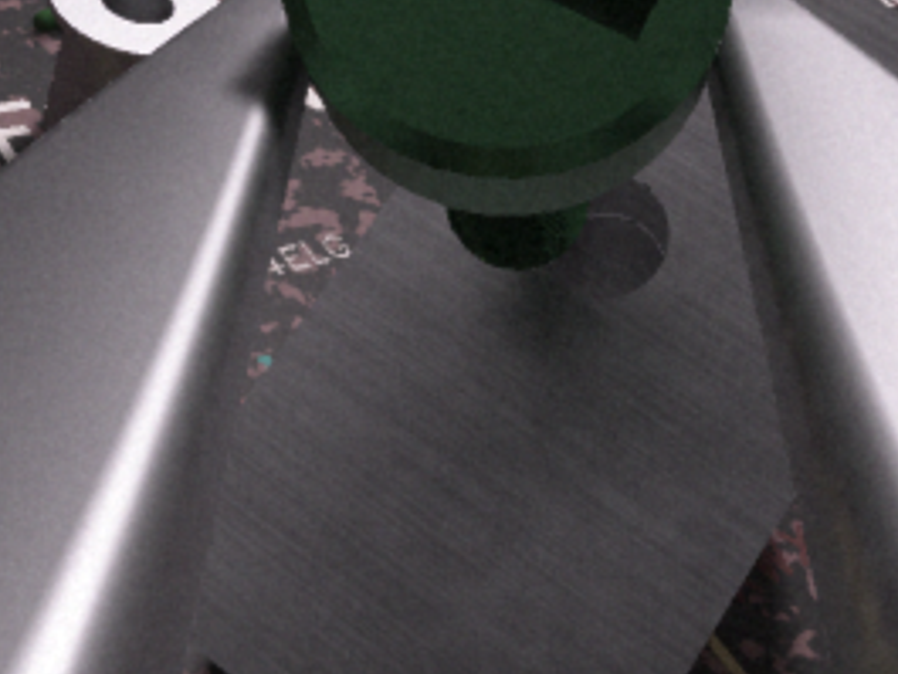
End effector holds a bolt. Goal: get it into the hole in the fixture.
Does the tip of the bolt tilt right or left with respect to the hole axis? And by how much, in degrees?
3° left
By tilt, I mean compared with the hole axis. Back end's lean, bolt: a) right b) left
a
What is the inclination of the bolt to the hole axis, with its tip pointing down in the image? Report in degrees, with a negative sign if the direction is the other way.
-1
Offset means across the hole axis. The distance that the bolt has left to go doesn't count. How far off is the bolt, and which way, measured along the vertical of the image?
1.6 mm toward the bottom
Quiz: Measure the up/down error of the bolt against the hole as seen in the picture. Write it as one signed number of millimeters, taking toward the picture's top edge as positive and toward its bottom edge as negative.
-1.6 mm
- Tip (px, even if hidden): (517, 202)
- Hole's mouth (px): (602, 232)
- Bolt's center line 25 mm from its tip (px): (515, 144)
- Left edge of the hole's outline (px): (535, 233)
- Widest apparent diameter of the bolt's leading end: 131 px
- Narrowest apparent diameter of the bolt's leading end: 127 px
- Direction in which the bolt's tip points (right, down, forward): [0.01, 0.32, 0.95]
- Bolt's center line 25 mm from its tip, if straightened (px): (499, 139)
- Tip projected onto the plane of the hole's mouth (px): (529, 246)
